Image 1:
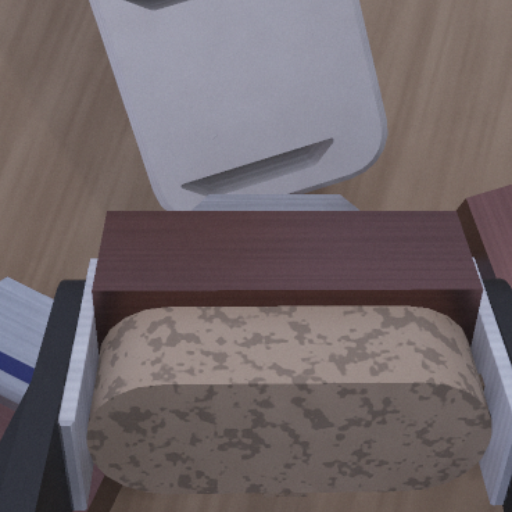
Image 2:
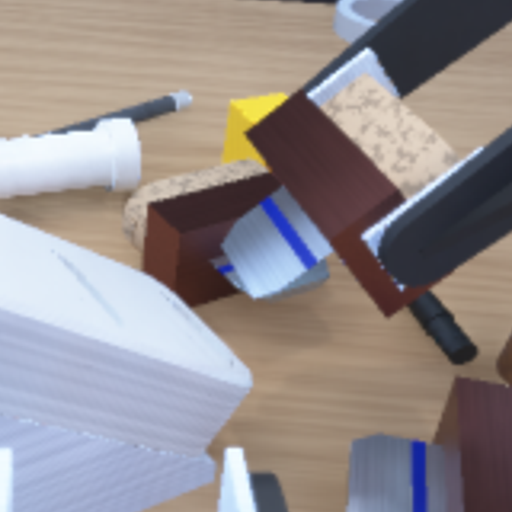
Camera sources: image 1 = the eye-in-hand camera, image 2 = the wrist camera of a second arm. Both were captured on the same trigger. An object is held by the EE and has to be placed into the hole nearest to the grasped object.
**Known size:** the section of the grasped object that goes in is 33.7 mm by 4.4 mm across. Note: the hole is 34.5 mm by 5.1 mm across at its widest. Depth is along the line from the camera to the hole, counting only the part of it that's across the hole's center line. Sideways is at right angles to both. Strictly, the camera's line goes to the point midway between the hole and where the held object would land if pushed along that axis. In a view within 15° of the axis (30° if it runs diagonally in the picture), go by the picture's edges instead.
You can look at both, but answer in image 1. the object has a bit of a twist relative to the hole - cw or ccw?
cw
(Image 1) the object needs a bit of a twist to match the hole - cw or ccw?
ccw
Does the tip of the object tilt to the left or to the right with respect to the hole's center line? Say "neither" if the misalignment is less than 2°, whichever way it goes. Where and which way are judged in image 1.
Right
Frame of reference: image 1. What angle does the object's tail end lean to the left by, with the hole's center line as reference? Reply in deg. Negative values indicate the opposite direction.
13
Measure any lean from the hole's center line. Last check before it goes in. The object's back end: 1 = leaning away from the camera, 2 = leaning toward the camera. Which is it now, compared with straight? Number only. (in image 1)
1
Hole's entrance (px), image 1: (260, 171)
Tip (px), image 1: (274, 201)
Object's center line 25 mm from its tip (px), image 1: (280, 288)
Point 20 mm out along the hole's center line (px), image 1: (276, 204)
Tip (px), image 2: (239, 274)
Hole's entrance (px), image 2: (200, 329)
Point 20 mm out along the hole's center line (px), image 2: (244, 268)
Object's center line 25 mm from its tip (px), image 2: (318, 215)
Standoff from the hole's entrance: 18 mm
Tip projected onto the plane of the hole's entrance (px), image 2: (200, 329)
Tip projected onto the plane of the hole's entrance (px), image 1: (260, 171)
